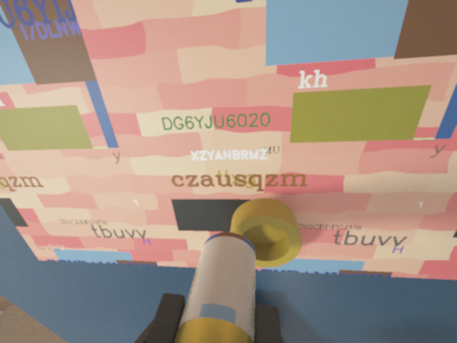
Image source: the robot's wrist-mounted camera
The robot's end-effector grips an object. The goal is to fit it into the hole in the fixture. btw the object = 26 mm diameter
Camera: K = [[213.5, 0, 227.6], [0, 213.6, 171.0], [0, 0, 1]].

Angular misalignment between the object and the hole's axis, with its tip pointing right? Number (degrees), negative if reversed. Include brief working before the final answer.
Tip at (229, 251)
30 mm back along its center line: (219, 314)
If it were straight, that would be at (220, 316)
The difference has a component of 1.6 px left
At about 2.68 px/mm, that's 1.6 / 2.68 = 0.6 mm
Its tail end leans asin(0.6 / 30) = 1° that way, so its tip points right
Final answer: 1
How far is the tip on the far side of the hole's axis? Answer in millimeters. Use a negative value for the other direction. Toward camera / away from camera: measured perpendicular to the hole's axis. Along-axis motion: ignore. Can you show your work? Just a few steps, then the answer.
Tip at (229, 251), hole at (264, 243)
Gap along the axis ≈ 15.5 mm
Pushed straight in, it lands at (232, 229)
Its miss has a component of 12.4 px towards the camera
Scale that way ≈ 1.31 px/mm
Offset = 12.4 / 1.31 = 9.5 mm
Final answer: -9.5
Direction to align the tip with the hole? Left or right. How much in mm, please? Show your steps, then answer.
Tip at (229, 251), hole at (264, 243)
Gap along the axis ≈ 15.5 mm
Pushed straight in, it lands at (232, 229)
Its miss has a component of 33.4 px left
Scale that way ≈ 1.78 px/mm
Offset = 33.4 / 1.78 = 18.8 mm
Final answer: right, 18.8 mm
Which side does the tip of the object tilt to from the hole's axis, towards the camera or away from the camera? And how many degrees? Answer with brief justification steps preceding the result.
Tip at (229, 251)
30 mm back along its center line: (219, 314)
If it were straight, that would be at (220, 316)
The difference has a component of 1.3 px towards the camera
At about 1.53 px/mm, that's 1.3 / 1.53 = 0.8 mm
Its tail end leans asin(0.8 / 30) = 2° that way, so its tip points away from the camera
Final answer: away, 2°
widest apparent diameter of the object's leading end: 52 px
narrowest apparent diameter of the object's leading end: 38 px
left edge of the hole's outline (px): (240, 242)
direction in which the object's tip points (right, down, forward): [0.13, -0.44, 0.89]
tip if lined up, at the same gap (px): (266, 267)
